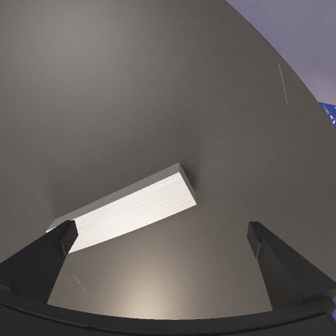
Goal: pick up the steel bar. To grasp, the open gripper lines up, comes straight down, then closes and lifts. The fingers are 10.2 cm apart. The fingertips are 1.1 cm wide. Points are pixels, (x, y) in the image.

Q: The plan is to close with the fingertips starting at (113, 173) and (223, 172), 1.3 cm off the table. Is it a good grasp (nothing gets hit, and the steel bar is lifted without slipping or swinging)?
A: No
